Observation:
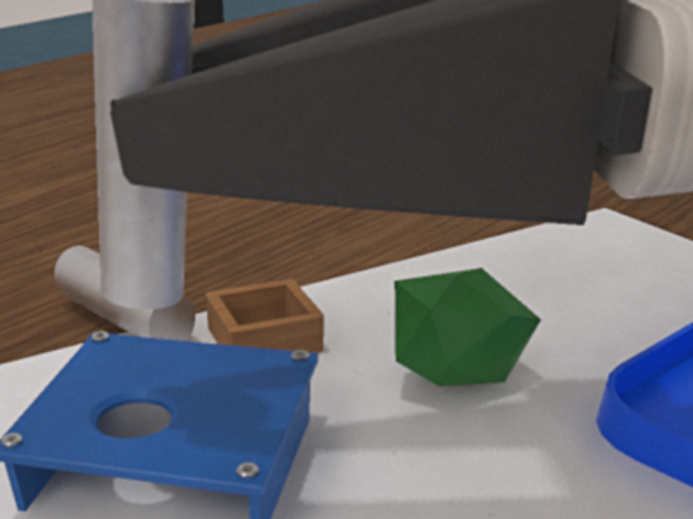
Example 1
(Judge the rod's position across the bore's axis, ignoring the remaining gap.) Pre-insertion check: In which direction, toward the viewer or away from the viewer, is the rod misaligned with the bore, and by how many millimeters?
Away from the viewer, 6.0 mm
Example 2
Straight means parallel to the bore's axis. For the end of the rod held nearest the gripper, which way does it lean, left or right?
right
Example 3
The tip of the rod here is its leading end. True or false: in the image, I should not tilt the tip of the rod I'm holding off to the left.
True
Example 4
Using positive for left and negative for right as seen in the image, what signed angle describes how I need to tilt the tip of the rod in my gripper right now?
-7°
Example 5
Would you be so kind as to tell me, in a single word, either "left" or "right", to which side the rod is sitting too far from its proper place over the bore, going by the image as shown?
right
